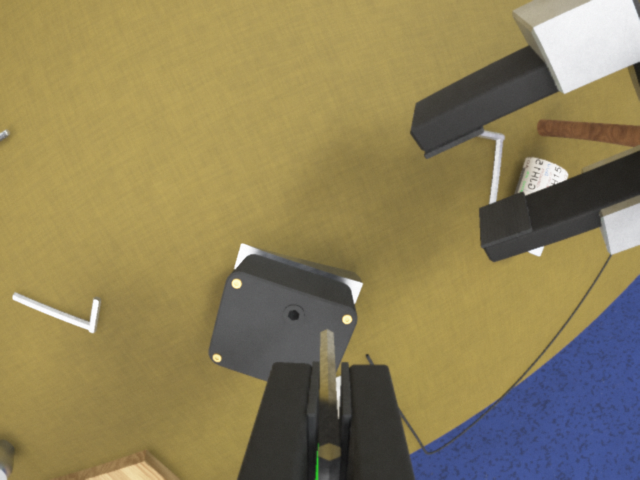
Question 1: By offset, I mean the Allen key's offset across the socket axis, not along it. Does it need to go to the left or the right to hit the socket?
left
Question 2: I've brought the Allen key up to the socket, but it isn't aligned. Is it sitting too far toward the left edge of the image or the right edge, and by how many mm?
The right edge, 13.5 mm
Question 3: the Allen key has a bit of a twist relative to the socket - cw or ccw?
ccw
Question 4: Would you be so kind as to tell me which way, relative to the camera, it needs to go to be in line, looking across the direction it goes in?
Away from the camera
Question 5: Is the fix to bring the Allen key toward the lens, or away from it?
Away from the lens, 12.5 mm.
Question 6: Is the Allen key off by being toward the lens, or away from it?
Toward the lens, 12.5 mm.
